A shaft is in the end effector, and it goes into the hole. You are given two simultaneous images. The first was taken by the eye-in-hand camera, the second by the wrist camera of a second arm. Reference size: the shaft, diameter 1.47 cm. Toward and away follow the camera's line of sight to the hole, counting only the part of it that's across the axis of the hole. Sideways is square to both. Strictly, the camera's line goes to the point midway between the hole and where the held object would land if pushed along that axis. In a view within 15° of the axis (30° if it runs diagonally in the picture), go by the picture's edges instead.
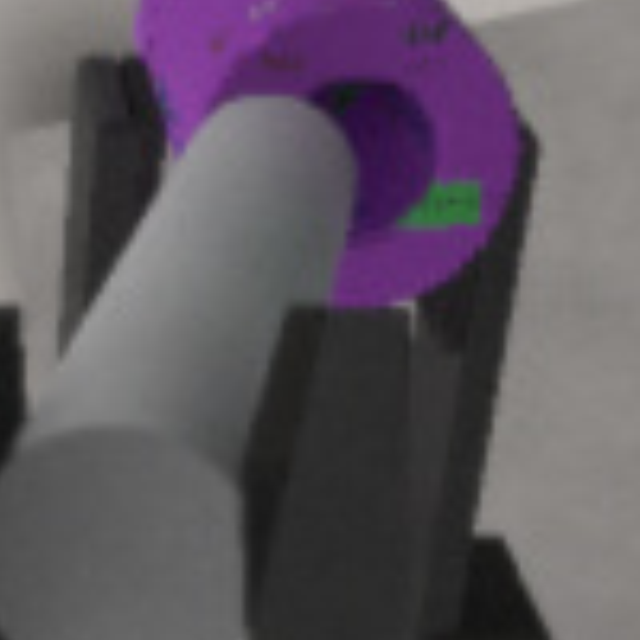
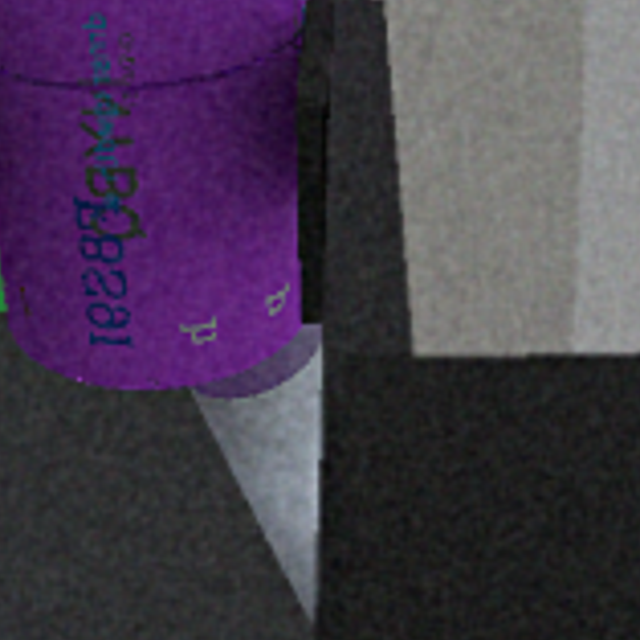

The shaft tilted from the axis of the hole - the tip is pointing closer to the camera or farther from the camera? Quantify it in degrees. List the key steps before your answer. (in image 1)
Tip at (269, 180)
50 mm back along its center line: (191, 372)
If it were straight, that would be at (407, 475)
The difference has a component of 172.3 px closer to the camera
At about 13.62 px/mm, that's 172.3 / 13.62 = 12.7 mm
Its tail end leans asin(12.7 / 50) = 15° that way, so its tip points farther from the camera
Answer: farther, 15°

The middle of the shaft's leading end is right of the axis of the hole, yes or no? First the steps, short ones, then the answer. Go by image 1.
Tip at (269, 180), hole at (358, 162)
Gap along the axis ≈ 5.0 mm
Pushed straight in, it lands at (258, 158)
Its miss has a component of 86.0 px left
Scale that way ≈ 11.57 px/mm
Offset = 86.0 / 11.57 = 7.4 mm
Answer: no

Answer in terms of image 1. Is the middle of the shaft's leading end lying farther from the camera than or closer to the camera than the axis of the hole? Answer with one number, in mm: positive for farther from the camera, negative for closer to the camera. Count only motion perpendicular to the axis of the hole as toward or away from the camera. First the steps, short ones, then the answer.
Image 1: tip at (269, 180), hole at (358, 162)
Image 2: tip at (252, 345), hole at (159, 302)
Let g be the gap along the axis, d the offset away from image 1's camera, and s the offset to the right in image 1
s ≈ -7.4 mm
In image 1 it looks -2.4 mm out along the axis: 0.43 g + 0.9 d + 0.04 s = -2.4
In image 2 it looks 4.9 mm out along the axis: 0.85 g + 0.4 d - 0.34 s = 4.9
Solving: g = 5.0 mm, d = -4.7 mm
Answer: -4.7

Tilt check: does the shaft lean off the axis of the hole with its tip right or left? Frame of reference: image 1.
right

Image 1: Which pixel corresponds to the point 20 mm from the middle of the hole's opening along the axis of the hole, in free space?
(411, 255)

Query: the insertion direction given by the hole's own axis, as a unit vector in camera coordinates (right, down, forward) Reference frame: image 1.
[-0.27, -0.52, 0.81]

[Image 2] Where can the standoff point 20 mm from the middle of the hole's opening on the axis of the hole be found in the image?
(174, 464)

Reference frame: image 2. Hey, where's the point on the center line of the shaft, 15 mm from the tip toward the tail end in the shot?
(299, 448)

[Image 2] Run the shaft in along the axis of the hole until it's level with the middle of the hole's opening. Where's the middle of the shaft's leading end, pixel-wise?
(250, 301)

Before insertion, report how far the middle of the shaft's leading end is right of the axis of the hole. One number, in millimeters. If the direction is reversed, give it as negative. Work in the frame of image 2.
8.8

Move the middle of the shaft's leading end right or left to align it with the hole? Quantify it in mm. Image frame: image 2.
left, 8.8 mm
